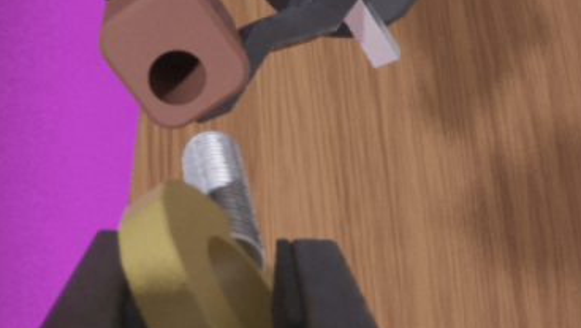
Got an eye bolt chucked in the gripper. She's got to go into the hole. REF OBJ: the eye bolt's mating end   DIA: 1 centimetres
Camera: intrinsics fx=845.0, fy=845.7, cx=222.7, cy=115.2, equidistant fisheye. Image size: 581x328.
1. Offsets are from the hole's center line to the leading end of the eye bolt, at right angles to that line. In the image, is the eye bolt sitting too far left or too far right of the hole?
Right
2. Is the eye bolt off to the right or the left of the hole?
It's off to the right.
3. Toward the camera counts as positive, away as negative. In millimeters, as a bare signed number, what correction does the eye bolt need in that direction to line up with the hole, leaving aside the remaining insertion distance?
6
